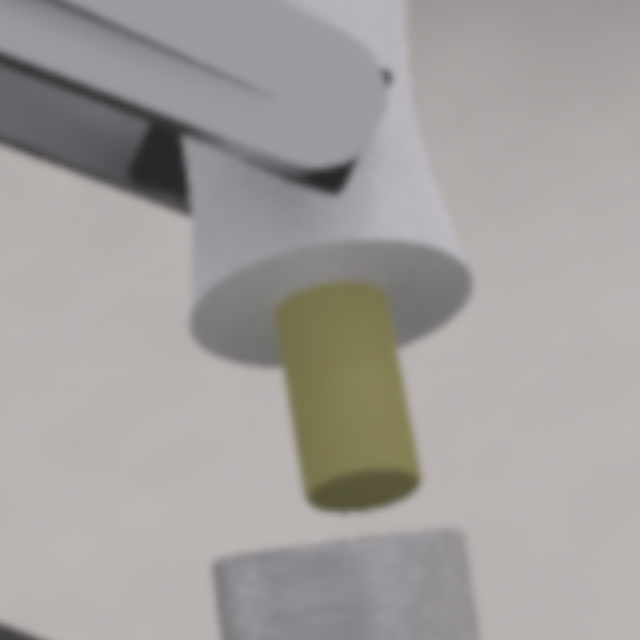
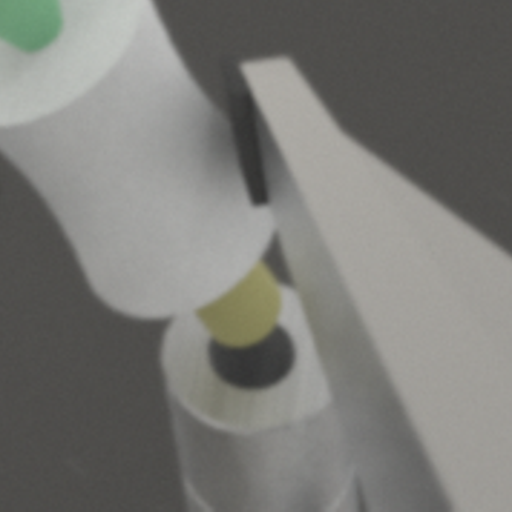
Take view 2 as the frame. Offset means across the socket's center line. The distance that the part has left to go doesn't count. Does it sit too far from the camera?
Yes.
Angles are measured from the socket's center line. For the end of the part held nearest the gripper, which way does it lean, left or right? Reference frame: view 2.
left
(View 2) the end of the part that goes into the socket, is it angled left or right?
right
